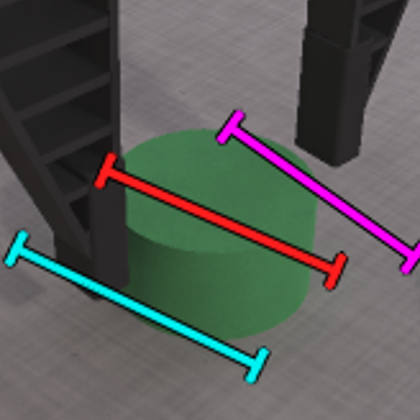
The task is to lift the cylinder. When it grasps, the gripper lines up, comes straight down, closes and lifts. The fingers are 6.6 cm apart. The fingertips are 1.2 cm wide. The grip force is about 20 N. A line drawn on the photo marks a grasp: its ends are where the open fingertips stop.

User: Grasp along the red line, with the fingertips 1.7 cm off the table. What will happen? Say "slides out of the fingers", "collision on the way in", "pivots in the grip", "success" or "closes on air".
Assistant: success
